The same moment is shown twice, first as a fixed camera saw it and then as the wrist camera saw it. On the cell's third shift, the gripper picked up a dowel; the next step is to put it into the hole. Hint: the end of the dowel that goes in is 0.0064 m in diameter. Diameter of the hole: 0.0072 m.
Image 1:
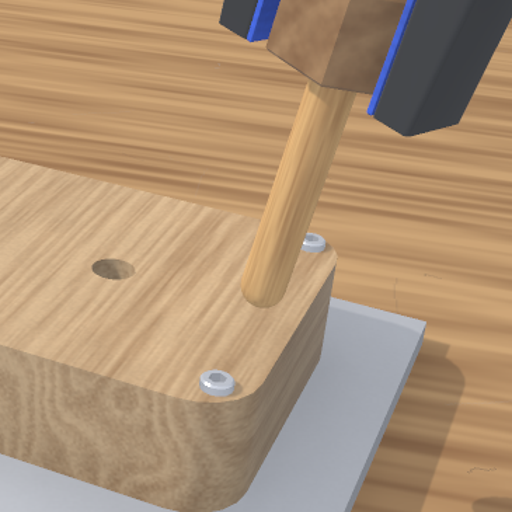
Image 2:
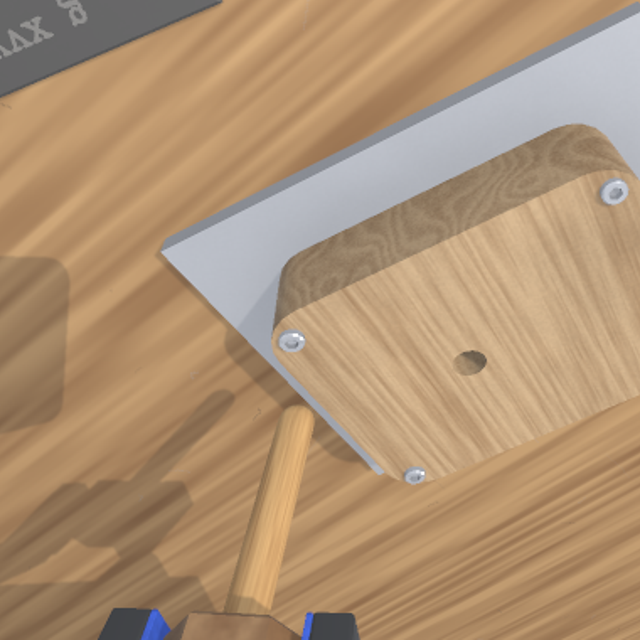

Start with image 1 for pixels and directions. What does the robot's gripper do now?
Tilt the dowel's back end 9.0° left and 4.0° away from the camera, pivoting on its tip. Move the dowel 22.2 mm left and 25.2 mm away from the camera. Then guide it straight in.
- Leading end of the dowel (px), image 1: (257, 303)
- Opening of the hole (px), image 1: (113, 269)
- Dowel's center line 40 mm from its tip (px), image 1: (344, 51)
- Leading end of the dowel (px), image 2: (299, 408)
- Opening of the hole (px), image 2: (469, 363)
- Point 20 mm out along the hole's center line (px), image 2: (486, 442)
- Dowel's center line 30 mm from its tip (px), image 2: (255, 576)
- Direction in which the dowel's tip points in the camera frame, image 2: [0.02, -0.61, 0.79]
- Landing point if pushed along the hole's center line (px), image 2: (303, 366)
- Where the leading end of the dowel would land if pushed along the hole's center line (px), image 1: (248, 367)
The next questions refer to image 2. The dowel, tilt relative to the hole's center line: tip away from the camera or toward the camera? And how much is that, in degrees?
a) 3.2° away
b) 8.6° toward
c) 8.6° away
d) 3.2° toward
d
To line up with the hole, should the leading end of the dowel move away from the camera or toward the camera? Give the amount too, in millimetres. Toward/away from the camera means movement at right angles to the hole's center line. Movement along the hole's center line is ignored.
Away, 3.7 mm
